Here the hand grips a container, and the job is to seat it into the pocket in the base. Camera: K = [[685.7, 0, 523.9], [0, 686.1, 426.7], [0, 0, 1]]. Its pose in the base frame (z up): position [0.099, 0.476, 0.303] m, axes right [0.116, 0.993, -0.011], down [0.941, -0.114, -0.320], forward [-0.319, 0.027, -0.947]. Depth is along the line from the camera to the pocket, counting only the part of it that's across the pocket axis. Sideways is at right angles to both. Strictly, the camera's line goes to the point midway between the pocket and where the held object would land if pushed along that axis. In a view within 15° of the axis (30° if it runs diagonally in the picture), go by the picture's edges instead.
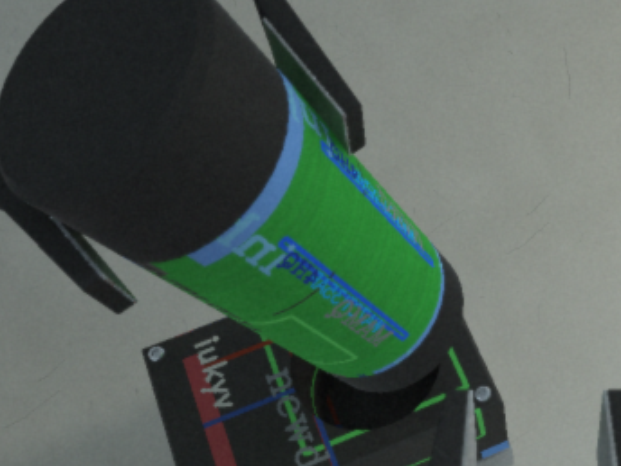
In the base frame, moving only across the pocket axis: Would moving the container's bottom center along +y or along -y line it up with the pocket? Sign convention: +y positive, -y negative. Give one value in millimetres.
-15.4
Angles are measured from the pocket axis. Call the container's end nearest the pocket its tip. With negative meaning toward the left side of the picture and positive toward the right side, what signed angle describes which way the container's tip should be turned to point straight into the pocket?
-17°
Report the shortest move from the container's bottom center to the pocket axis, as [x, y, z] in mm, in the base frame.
[-0.4, -15.4, 0.0]
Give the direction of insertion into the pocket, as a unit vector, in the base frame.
[0.00, 0.00, -1.00]
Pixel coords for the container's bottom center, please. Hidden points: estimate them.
(393, 319)
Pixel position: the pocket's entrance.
(365, 359)
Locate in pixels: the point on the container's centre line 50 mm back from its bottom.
(296, 240)
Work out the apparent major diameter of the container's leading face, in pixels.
144 px
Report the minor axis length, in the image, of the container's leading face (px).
117 px
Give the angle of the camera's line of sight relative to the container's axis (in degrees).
38°
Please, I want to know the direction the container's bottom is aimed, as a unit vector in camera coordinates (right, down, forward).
[0.32, 0.26, 0.91]
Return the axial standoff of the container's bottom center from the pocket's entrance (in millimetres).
27.6 mm
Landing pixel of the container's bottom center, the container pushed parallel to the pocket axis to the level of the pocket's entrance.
(408, 355)
